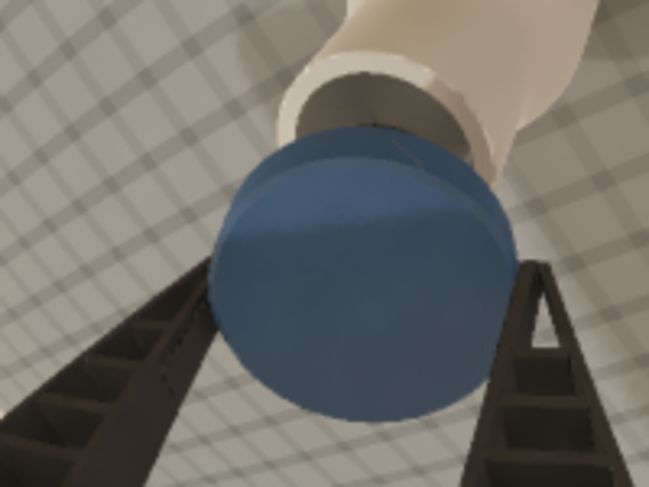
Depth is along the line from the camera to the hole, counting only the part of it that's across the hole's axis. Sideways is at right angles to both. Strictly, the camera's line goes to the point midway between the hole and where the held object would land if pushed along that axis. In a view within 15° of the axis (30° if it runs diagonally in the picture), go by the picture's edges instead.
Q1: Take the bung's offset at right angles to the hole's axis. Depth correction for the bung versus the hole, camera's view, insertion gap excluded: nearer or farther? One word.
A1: nearer
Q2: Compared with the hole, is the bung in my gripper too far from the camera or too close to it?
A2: It's too far from the camera.
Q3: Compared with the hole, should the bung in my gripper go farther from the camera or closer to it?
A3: It should go closer to the camera.
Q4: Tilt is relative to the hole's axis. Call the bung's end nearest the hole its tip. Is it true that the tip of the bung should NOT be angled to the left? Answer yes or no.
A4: yes
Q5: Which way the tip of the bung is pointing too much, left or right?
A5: It points too much to the left.
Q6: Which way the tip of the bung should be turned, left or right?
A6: It should be turned to the right.
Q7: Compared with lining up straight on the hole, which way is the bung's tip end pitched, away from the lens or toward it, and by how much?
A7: Away from the lens, 14°
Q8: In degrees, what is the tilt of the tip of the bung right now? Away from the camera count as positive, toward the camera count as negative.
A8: +14°
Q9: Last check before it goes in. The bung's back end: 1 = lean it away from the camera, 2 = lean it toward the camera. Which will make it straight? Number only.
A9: 1
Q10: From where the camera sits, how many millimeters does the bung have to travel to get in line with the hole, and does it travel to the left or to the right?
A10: 2.3 mm, to the left
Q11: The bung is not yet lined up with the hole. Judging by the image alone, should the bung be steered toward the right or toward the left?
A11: Toward the left
